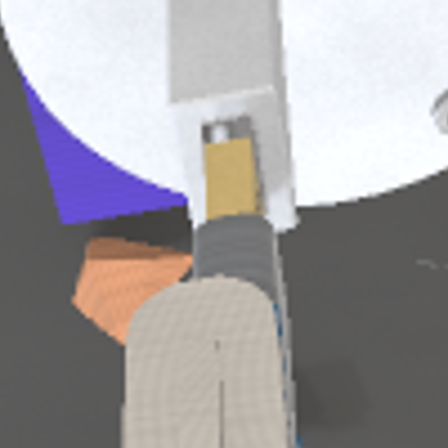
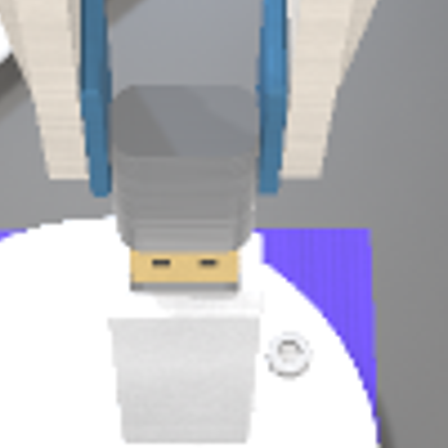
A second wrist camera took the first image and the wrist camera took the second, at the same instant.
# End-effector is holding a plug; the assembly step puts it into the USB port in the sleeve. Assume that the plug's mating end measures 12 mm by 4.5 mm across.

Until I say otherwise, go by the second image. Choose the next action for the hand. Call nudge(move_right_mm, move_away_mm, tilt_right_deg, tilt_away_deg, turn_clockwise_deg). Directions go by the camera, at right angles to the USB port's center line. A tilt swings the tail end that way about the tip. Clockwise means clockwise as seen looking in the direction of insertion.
nudge(0.0, 0.0, 0, 0, 0)
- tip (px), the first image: (235, 187)
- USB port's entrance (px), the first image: (234, 170)
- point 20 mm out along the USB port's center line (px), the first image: (241, 308)
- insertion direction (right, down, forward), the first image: [0.08, -0.78, 0.62]
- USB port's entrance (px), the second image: (184, 273)
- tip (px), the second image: (184, 264)
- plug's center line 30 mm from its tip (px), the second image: (184, 147)
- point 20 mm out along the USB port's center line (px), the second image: (184, 201)
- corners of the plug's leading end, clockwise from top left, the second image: (131, 245), (237, 245), (238, 282), (131, 282)
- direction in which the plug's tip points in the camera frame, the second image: [0.00, 0.33, 0.94]
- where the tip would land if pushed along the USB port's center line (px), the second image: (184, 273)
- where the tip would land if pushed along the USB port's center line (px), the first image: (234, 170)
